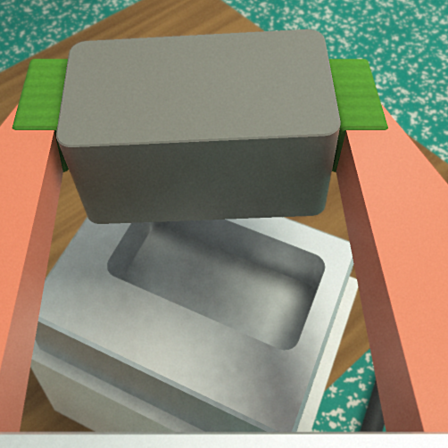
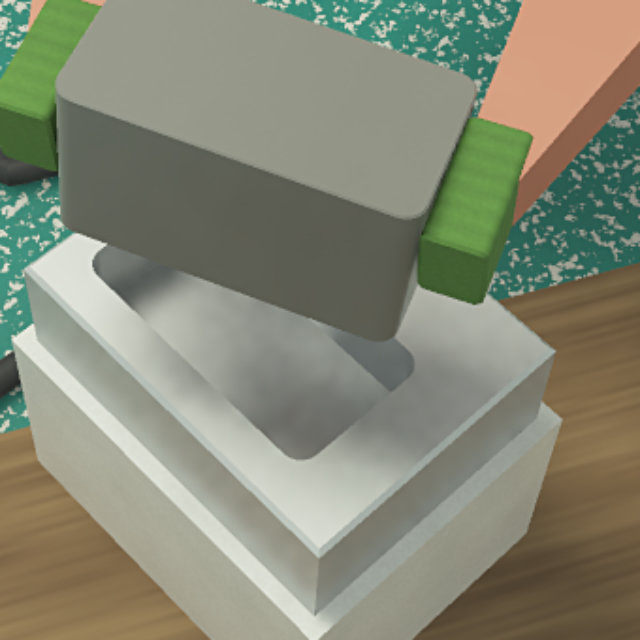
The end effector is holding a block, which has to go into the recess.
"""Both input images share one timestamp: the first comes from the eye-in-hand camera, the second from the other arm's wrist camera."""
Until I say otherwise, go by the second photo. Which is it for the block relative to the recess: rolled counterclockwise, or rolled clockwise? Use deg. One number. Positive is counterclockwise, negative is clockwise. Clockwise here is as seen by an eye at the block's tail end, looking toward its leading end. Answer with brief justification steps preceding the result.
Across its leading end, its midline runs from [92, 159] to [421, 277]
Matched to the recess, that would run from [138, 112] to [379, 330]
So it's rolled about 25° counterclockwise
Final answer: +25
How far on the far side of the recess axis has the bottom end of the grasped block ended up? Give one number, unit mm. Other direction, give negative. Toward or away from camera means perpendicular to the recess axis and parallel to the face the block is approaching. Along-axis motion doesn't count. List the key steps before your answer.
The second photo: leading end at [254, 217], recess at [251, 312]
The first photo: leading end at [204, 167], recess at [215, 265]
Let g be the gap along the axis, d the offset away from the second photo's camera, and s the offset to the right in the second photo
s ≈ 0.4 mm
In the second photo it looks 13.9 mm out along the axis: 0.53 g + 0.85 d = 13.9
In the first photo it looks 21.4 mm out along the axis: 0.48 g - 0.81 d - 0.35 s = 21.4
Solving: g = 35.3 mm, d = -5.7 mm
Final answer: -5.7
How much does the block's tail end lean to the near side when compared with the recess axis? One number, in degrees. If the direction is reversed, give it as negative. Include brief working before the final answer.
If it were straight, the block would be seen about 35° from end-on
It's seen about 37° from end-on
Its tail end leans 37 - 35 = 2° to the far side, so its leading end points to the near side
Final answer: -2
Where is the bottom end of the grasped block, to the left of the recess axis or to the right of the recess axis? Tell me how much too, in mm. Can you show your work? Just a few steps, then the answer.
Leading end at [254, 217], recess at [251, 312]
Gap along the axis ≈ 35.3 mm
Pushed straight in, it lands at [253, 342]
Its miss has a component of 2.7 px right
Scale that way ≈ 6.11 px/mm
Offset = 2.7 / 6.11 = 0.4 mm
Final answer: Right, 0.4 mm
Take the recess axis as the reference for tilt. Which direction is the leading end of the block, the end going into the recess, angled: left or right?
left
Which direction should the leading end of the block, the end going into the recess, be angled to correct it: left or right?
right
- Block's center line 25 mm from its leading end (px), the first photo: [197, 97]
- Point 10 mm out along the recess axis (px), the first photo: [215, 245]
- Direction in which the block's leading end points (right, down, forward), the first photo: [0.07, 0.62, 0.78]
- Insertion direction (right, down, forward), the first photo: [0.03, 0.67, 0.75]
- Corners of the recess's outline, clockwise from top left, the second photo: [83, 262], [207, 171], [424, 364], [299, 469]
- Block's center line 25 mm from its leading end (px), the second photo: [266, 105]
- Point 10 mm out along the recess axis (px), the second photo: [251, 279]
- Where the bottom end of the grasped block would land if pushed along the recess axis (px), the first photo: [205, 247]
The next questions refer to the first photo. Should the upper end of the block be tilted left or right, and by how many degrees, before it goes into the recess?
Right, 3 degrees
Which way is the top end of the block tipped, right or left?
It's tipped left.
